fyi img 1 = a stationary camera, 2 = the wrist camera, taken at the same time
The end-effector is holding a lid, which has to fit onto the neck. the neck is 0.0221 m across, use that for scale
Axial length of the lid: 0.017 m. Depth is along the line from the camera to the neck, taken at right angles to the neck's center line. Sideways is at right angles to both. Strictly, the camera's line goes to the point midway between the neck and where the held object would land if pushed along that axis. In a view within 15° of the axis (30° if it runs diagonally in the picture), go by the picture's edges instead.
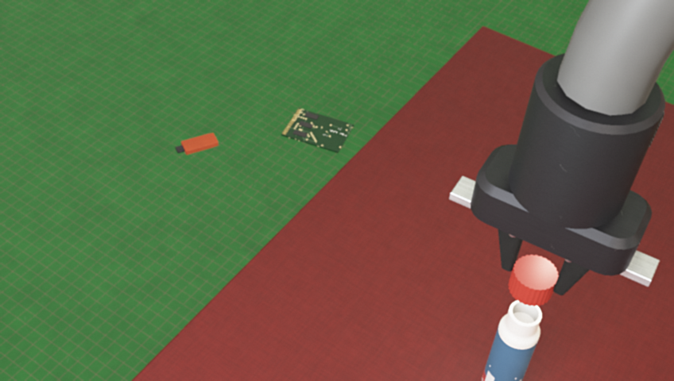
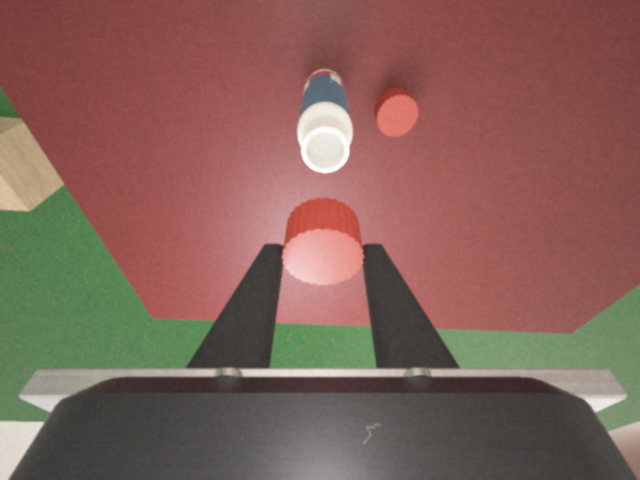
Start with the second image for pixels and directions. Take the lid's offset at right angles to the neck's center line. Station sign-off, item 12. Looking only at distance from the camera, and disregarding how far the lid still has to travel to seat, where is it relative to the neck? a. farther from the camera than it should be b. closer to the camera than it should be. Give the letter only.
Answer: a
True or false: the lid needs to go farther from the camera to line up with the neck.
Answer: False
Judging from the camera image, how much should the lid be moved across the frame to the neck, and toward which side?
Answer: 1 mm toward the right
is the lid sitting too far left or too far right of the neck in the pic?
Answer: too far left
